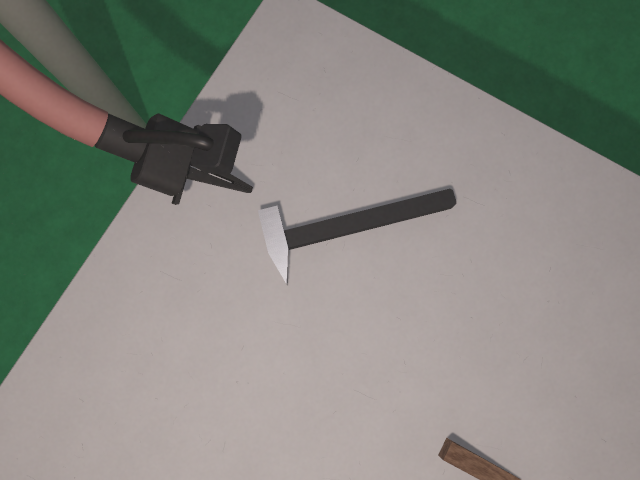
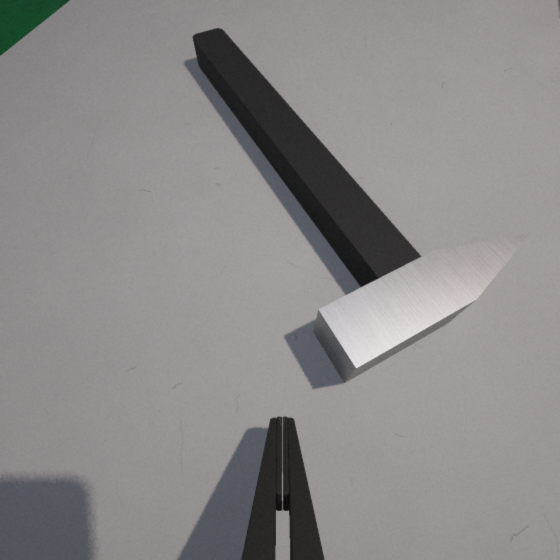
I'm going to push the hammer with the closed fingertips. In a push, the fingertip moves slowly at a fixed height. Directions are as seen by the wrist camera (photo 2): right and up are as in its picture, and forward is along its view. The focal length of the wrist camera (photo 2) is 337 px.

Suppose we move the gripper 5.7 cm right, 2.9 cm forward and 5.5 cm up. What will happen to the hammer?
It slides, and turns counterclockwise by about 15° (seen from above).

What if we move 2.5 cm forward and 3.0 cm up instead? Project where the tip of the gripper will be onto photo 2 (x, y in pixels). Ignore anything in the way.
(281, 330)

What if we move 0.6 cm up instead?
(282, 407)

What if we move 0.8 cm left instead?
(260, 424)

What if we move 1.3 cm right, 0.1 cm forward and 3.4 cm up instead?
(319, 327)
